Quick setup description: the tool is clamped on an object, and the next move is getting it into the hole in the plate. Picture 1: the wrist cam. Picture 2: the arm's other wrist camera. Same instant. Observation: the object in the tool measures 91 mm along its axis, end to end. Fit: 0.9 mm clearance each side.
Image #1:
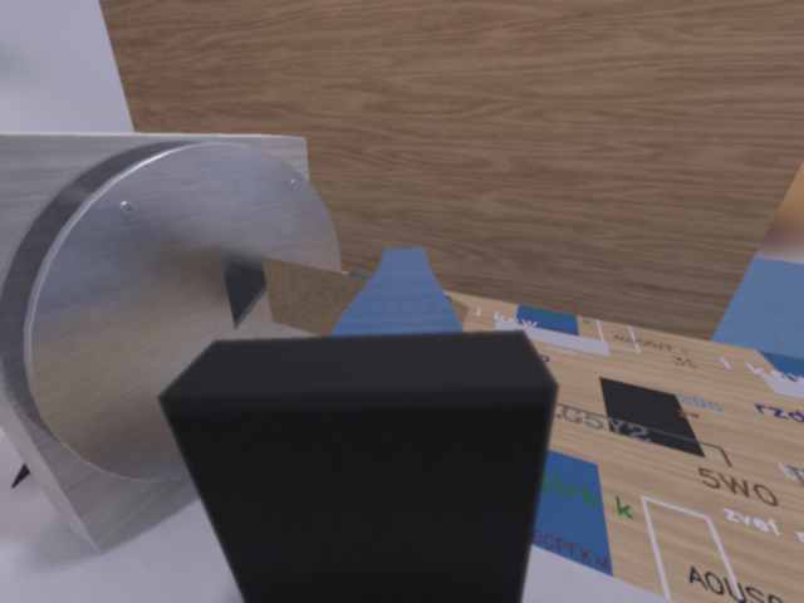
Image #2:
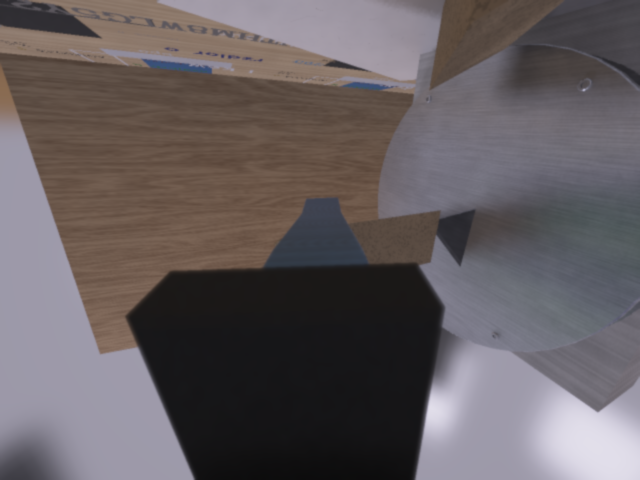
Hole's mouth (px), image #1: (246, 288)
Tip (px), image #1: (280, 283)
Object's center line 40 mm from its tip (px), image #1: (348, 299)
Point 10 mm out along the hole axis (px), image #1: (262, 293)
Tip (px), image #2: (424, 231)
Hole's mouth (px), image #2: (452, 232)
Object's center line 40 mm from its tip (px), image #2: (370, 241)
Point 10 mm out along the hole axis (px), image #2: (440, 234)
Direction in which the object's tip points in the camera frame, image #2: [0.91, -0.15, 0.39]
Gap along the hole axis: 11.6 mm
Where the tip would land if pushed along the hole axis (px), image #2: (438, 229)
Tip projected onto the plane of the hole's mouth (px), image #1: (263, 278)
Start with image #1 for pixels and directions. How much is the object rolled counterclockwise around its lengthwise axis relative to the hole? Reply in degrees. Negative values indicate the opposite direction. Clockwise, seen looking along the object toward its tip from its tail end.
0
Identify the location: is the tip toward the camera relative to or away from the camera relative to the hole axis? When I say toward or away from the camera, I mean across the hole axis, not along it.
Away
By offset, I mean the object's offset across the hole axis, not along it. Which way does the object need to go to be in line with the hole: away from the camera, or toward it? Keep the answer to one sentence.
It needs to go toward the camera.
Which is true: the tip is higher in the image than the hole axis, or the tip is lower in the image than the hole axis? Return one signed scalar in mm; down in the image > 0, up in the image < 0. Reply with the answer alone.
-7.3
